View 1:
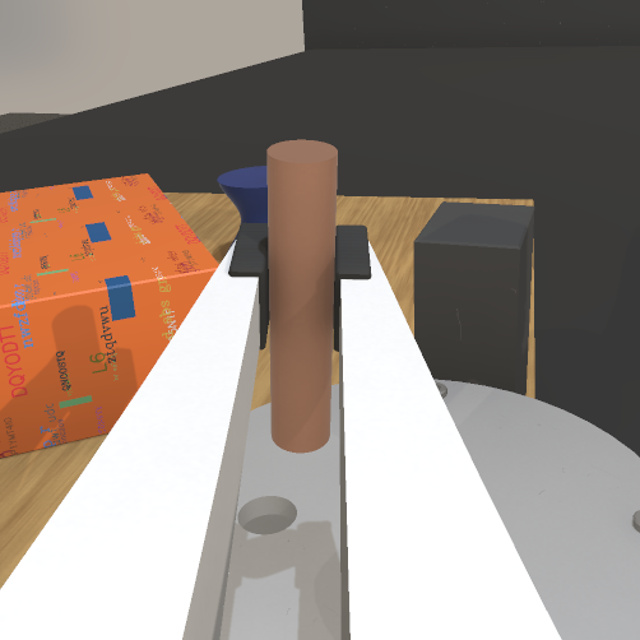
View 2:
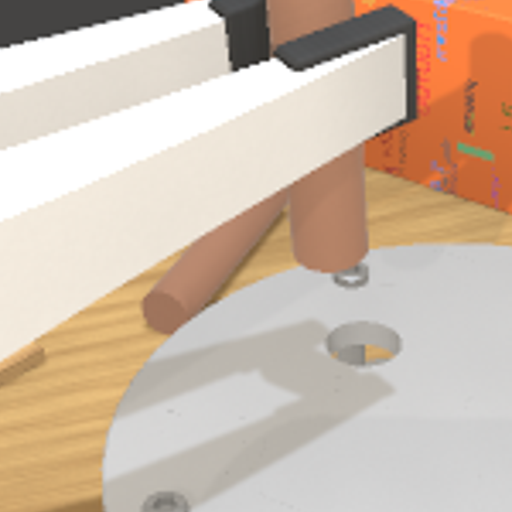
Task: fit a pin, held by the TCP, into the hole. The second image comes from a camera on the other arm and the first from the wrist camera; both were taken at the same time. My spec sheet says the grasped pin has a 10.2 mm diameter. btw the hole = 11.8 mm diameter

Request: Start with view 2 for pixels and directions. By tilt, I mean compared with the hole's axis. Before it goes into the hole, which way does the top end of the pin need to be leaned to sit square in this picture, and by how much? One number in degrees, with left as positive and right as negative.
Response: -3°
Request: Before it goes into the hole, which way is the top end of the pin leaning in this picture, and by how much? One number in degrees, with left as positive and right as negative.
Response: 3°
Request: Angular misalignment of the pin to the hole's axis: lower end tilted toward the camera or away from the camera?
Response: away
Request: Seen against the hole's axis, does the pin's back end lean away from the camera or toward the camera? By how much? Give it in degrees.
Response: toward, 7°
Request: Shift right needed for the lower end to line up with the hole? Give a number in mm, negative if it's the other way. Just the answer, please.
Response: 4.9
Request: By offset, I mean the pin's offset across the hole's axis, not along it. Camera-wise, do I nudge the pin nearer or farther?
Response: farther
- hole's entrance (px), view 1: (267, 514)
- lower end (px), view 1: (300, 433)
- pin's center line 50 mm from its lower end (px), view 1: (302, 159)
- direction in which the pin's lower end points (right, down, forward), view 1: [-0.02, 0.89, 0.45]
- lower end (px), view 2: (330, 248)
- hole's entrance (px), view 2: (363, 343)
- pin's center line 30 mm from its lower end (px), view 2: (314, 52)
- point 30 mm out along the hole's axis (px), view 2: (366, 172)
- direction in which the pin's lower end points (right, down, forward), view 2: [0.09, 0.79, 0.61]
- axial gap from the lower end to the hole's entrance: 25.8 mm
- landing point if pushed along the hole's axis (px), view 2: (330, 398)
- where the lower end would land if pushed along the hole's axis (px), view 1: (308, 554)
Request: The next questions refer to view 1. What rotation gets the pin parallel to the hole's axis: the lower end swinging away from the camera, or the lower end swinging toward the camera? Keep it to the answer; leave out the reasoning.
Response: toward
